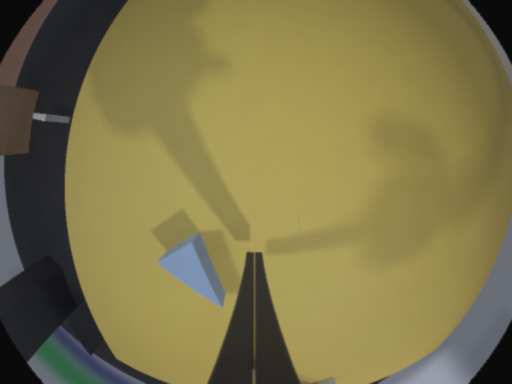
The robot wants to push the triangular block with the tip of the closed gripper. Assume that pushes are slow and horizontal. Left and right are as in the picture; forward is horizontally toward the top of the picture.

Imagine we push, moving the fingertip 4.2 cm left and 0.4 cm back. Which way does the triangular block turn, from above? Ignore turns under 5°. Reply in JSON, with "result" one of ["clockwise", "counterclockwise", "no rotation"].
{"result": "counterclockwise"}

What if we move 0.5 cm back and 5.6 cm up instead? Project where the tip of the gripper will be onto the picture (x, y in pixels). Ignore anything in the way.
(254, 344)
